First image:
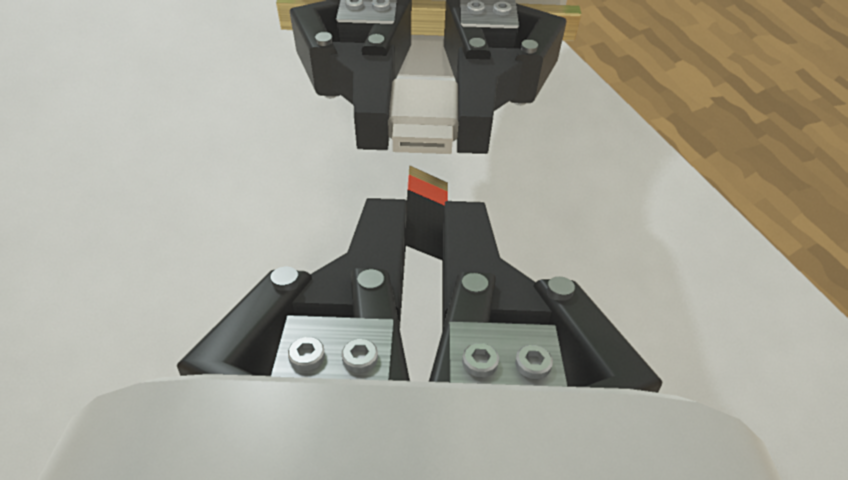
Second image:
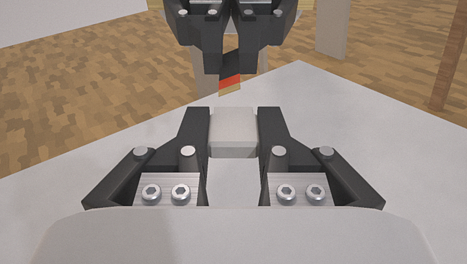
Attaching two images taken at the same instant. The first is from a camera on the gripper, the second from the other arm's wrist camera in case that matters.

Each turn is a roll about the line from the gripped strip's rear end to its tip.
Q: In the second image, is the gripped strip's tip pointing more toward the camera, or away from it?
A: Toward

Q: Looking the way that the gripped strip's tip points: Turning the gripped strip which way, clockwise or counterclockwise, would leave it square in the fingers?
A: Counterclockwise

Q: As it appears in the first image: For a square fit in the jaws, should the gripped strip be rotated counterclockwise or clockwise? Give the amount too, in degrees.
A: Counterclockwise, 26°
